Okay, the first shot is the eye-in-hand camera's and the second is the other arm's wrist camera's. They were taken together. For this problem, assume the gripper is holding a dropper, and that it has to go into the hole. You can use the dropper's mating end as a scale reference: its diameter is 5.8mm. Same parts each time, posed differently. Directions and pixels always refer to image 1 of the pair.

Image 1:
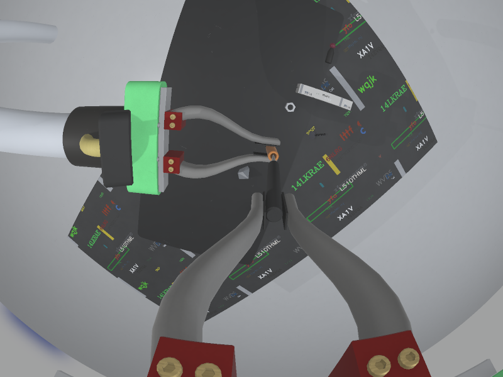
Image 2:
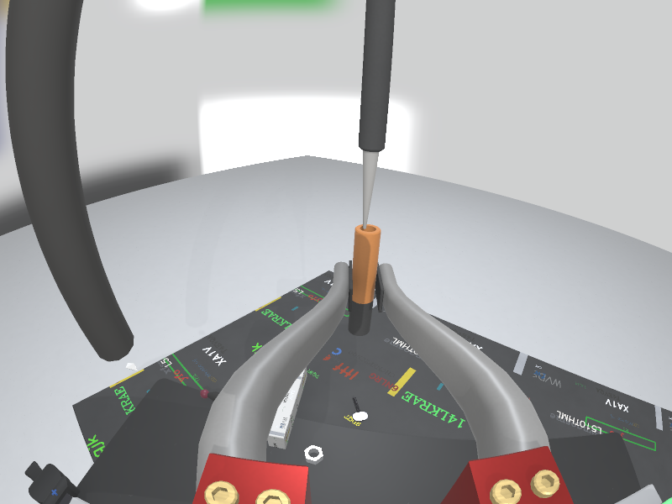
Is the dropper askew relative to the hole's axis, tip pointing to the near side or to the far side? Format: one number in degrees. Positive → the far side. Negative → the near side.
2
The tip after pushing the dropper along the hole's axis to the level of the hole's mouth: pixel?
x=273, y=155
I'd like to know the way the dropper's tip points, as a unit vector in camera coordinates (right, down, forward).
[0.08, -0.41, 0.91]
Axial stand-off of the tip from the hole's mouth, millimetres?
0.2 mm

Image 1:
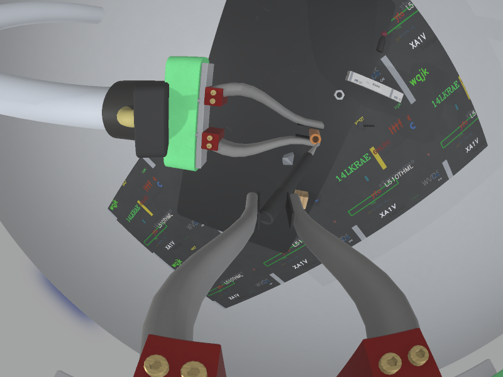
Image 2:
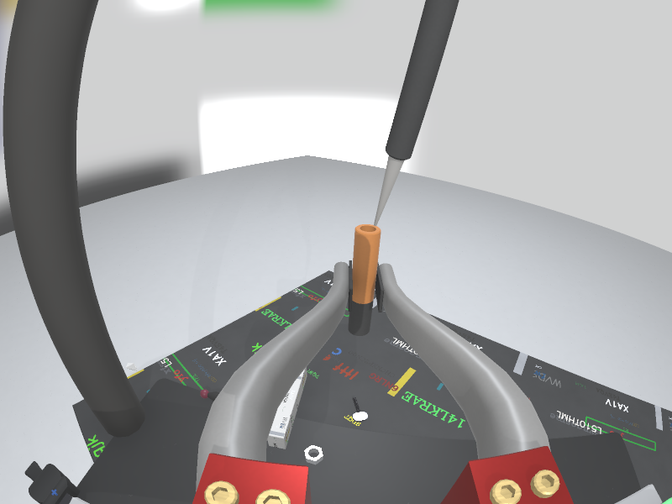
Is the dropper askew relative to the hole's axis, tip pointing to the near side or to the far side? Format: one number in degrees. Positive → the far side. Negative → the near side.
-2
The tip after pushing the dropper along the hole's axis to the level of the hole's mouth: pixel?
x=317, y=143
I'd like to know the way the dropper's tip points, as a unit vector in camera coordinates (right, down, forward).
[0.47, -0.51, 0.72]
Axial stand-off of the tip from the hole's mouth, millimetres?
0.6 mm

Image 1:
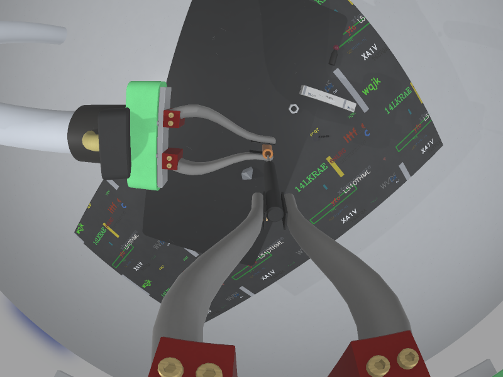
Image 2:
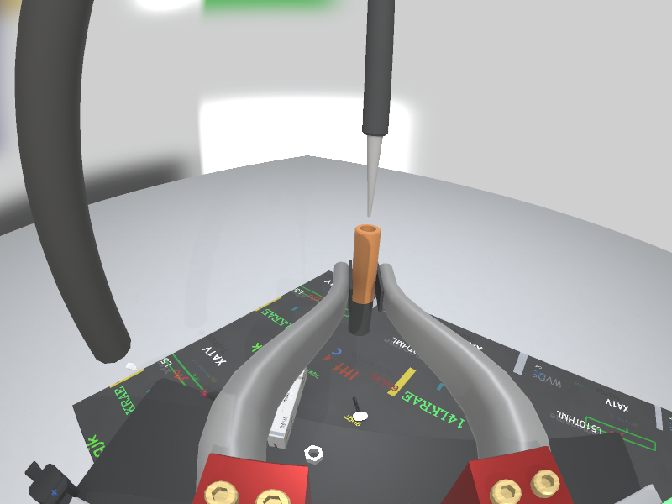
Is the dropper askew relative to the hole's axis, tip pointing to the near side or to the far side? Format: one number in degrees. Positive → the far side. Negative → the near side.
0
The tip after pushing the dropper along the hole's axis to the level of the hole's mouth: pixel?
x=267, y=154
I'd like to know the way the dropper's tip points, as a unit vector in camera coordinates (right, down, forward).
[0.03, -0.40, 0.91]
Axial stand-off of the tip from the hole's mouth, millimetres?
4.8 mm

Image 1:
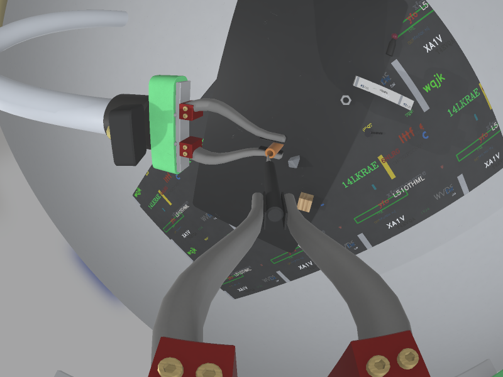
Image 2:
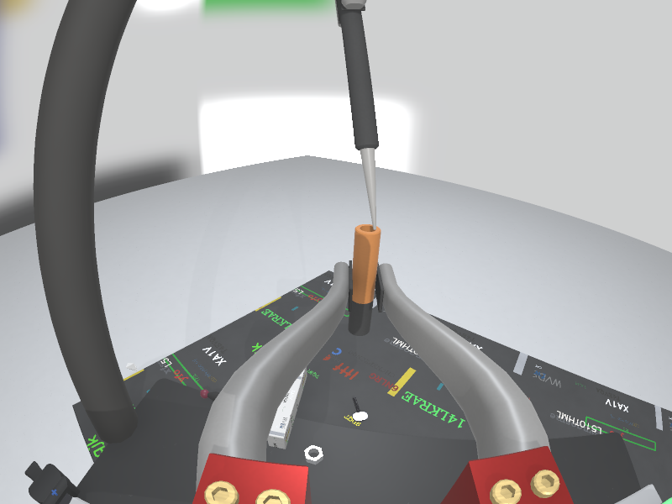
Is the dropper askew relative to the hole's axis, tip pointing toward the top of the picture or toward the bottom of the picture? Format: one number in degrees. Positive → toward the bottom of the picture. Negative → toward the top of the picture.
6
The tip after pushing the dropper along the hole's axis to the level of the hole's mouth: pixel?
x=268, y=155
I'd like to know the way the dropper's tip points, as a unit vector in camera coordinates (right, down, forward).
[0.03, -0.40, 0.91]
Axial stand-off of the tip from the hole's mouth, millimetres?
0.4 mm
